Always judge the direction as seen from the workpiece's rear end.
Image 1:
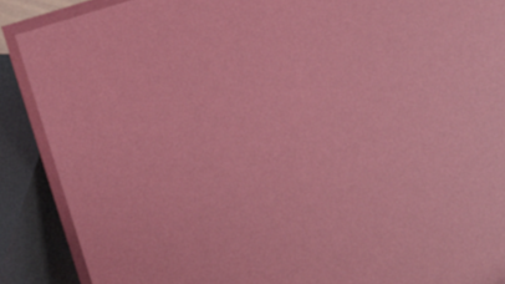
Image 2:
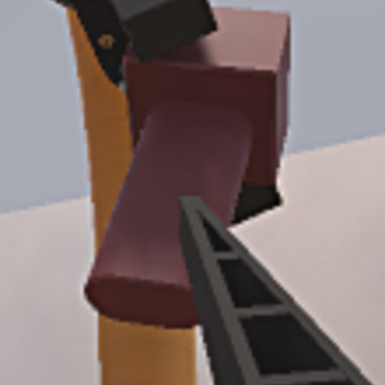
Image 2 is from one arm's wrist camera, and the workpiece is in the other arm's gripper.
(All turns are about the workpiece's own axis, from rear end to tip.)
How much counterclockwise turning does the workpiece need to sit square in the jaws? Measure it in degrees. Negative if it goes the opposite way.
-16.8
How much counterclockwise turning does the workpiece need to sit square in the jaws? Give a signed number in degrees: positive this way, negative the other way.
-16.8
